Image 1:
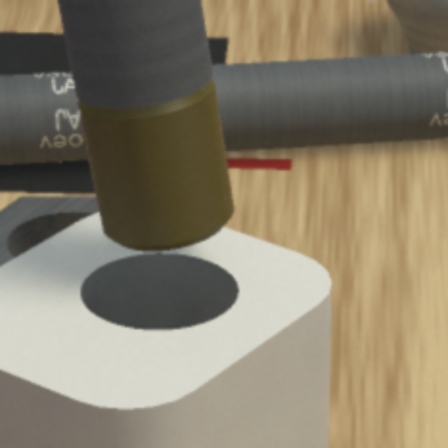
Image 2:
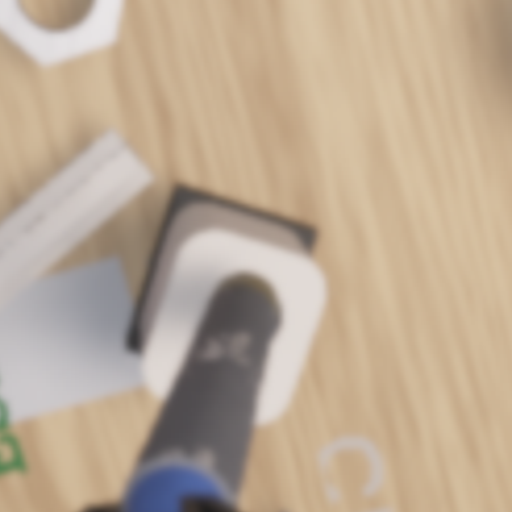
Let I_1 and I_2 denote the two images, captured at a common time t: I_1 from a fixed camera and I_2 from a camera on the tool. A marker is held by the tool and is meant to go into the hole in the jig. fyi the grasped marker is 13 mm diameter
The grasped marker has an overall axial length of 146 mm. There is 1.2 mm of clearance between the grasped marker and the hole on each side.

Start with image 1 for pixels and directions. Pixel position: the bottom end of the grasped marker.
(170, 227)
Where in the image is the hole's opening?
(159, 290)
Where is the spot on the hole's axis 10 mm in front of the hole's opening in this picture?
(156, 196)
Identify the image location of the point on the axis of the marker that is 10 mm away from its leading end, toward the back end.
(152, 129)
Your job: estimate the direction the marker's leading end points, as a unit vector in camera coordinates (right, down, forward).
[0.12, 0.81, 0.58]
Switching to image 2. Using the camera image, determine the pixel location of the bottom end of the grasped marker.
(245, 303)
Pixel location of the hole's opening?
(243, 316)
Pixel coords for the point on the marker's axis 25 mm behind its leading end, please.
(236, 332)
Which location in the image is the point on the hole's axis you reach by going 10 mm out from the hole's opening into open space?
(248, 329)
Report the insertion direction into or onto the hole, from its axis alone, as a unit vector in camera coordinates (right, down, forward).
[-0.07, -0.30, 0.95]
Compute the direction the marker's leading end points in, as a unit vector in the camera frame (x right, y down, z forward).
[0.08, -0.28, 0.96]
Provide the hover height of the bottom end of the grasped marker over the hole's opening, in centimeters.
0.5
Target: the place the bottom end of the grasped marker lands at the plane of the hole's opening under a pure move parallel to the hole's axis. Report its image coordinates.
(243, 298)
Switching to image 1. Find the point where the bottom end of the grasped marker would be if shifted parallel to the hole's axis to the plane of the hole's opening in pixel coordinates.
(171, 273)
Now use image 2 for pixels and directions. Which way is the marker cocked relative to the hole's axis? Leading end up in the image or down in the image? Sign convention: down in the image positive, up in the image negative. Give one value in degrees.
+1
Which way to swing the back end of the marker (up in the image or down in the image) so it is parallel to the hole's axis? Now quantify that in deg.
1° down
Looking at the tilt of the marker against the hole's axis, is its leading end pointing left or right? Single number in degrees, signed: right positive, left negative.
+9
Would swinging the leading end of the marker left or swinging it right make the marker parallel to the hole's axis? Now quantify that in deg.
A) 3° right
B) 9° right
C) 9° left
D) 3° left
C
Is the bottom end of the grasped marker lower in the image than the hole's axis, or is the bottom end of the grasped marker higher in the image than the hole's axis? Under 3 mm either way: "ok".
Higher
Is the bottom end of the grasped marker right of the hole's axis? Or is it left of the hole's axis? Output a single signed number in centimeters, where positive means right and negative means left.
0.0
